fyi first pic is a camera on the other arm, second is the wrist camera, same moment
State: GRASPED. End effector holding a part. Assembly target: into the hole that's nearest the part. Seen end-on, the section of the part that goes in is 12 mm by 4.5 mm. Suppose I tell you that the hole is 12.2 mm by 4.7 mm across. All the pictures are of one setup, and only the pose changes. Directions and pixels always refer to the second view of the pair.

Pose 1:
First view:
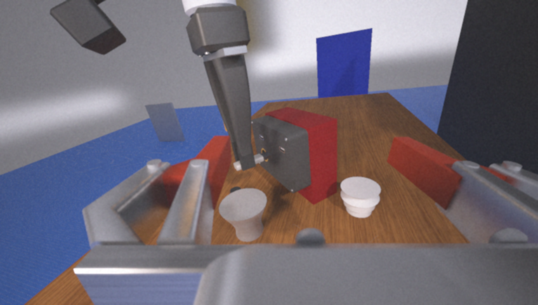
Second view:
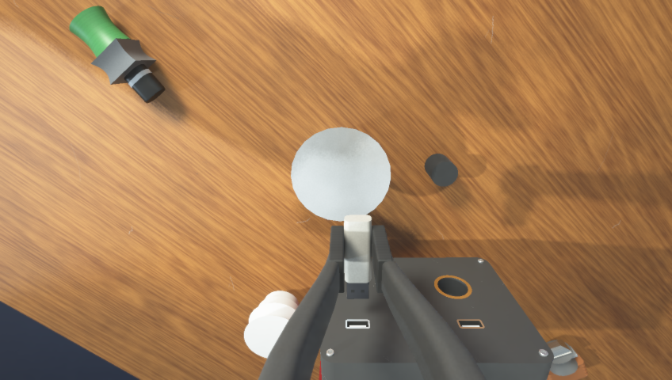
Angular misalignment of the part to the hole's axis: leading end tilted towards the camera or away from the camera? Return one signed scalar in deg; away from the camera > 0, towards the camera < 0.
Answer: 0
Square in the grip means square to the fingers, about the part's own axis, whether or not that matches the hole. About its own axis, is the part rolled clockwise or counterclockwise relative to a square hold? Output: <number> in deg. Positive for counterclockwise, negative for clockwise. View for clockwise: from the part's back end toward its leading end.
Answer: 0
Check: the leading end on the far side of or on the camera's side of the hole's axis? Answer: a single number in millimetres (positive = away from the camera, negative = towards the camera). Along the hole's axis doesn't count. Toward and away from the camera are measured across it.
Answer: 0
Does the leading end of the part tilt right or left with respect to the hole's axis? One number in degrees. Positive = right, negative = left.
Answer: 0
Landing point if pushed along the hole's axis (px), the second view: (357,324)

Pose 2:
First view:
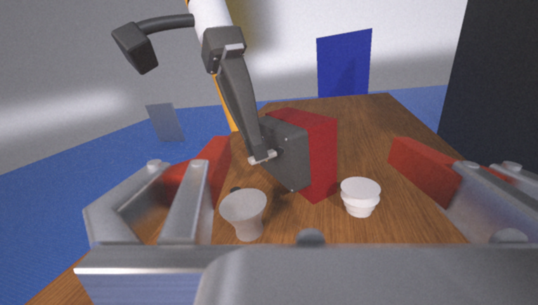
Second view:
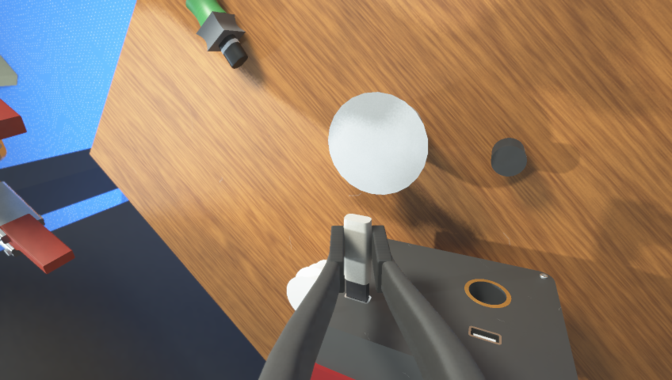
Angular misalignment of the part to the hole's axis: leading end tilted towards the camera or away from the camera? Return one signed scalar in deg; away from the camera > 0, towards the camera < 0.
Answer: 0
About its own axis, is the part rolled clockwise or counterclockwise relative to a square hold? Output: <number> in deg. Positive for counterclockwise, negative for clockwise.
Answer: -24
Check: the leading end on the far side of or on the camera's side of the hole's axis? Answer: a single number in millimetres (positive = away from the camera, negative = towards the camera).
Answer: 0
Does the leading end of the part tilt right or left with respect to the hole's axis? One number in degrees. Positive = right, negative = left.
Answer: 0
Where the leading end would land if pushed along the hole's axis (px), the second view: (357,296)

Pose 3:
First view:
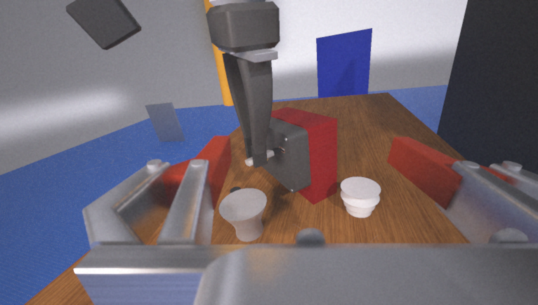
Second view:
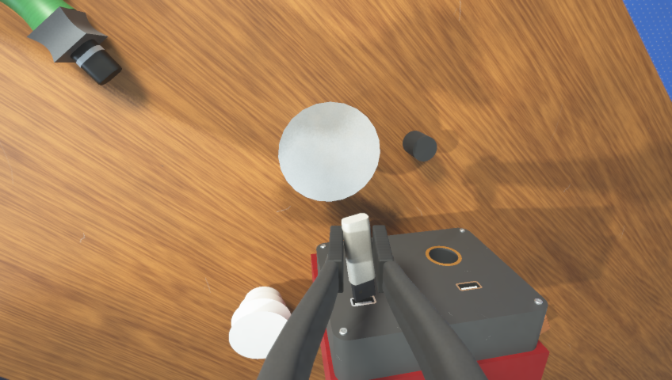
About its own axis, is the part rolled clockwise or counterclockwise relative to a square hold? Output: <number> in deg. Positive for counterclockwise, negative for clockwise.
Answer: +22
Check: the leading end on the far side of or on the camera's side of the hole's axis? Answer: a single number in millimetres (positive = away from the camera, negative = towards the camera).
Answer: -2
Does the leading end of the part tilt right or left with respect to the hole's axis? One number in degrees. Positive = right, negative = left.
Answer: +6
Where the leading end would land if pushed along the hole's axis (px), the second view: (364,303)

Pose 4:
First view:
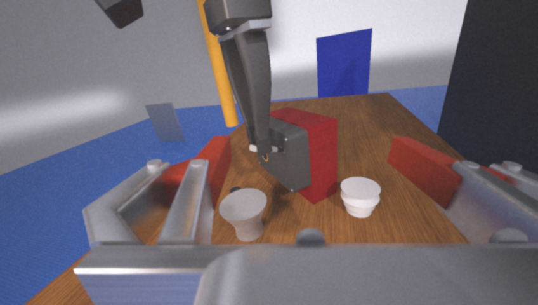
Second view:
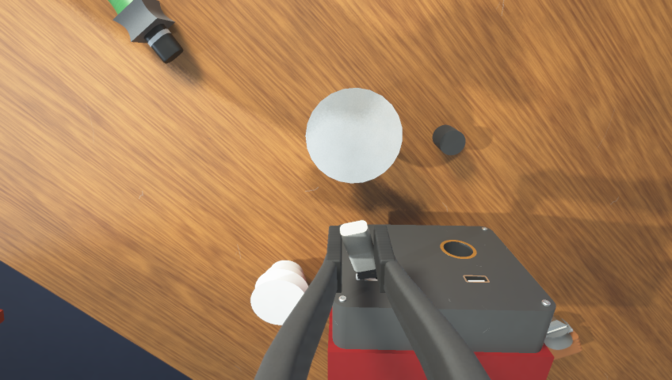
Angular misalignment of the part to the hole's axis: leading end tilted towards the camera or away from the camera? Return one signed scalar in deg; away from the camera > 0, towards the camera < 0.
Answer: +26
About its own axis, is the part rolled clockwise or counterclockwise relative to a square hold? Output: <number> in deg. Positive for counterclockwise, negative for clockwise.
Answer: +5
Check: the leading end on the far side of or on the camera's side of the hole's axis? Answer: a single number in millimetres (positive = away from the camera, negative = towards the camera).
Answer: -1
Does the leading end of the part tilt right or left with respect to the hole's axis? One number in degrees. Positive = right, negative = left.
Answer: +11
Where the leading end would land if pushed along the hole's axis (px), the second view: (369,278)

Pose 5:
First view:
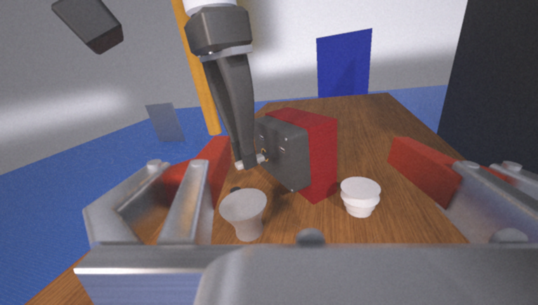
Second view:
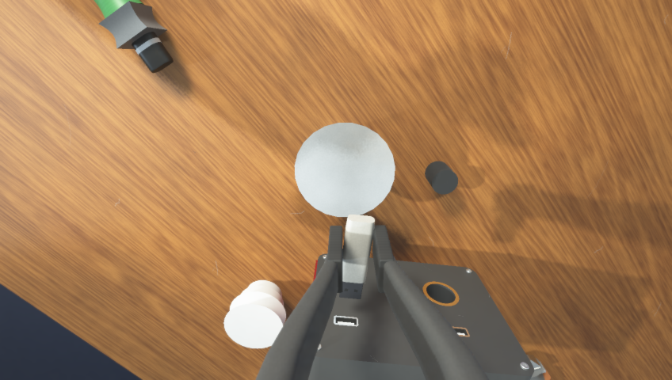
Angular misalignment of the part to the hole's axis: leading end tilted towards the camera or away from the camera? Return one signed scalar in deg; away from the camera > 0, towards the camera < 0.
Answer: 0
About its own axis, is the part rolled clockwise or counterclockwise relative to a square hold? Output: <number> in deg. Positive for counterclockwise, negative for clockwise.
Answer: 0
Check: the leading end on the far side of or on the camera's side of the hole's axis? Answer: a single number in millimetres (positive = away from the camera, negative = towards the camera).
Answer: 0
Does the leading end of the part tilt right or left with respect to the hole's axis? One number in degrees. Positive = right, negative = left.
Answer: 0
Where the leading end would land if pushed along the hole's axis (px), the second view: (346,320)
